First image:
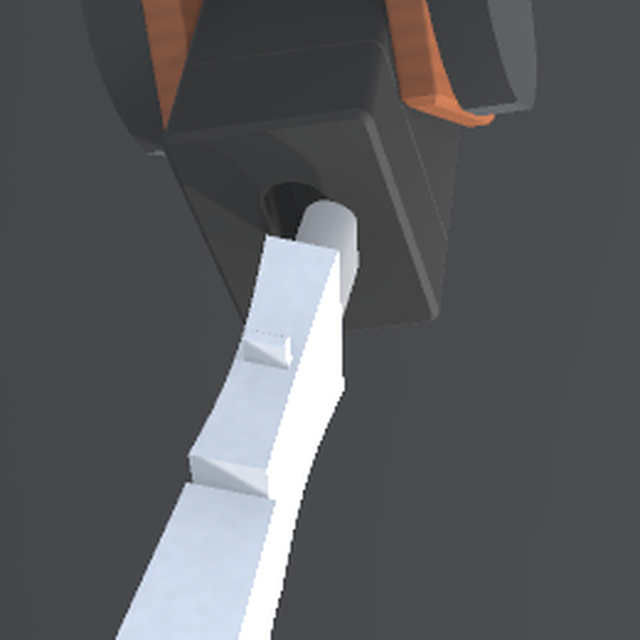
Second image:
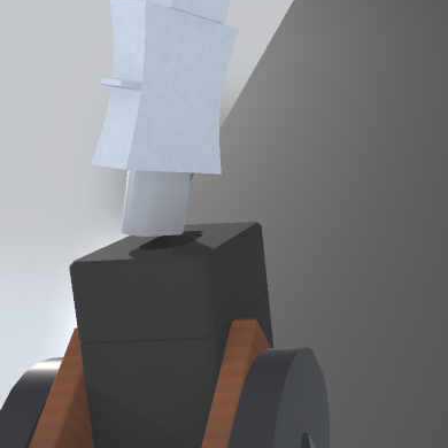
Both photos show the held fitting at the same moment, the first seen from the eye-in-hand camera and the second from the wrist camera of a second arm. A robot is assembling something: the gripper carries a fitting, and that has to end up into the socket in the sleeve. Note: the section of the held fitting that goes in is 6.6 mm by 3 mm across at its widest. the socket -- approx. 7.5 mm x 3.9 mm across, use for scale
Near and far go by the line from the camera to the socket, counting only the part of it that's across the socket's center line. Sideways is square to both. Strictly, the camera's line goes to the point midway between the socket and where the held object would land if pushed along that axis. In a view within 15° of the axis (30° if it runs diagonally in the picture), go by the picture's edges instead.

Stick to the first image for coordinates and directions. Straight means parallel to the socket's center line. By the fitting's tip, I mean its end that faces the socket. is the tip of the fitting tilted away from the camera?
no
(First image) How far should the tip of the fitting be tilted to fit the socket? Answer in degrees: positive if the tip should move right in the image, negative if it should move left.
-6°
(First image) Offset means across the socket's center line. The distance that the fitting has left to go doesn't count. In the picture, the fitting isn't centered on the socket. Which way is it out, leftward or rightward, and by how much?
Rightward, 1.5 mm
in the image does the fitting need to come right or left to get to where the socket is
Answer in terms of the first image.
left
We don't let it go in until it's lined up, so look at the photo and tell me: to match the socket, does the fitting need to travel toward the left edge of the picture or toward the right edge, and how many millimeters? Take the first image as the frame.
Toward the left edge, 1.5 mm
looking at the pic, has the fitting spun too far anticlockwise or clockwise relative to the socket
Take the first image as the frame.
clockwise
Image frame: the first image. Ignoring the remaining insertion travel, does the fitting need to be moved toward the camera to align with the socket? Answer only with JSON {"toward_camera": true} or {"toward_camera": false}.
{"toward_camera": false}
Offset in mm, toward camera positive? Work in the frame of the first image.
1.0 mm
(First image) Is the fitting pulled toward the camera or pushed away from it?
pulled
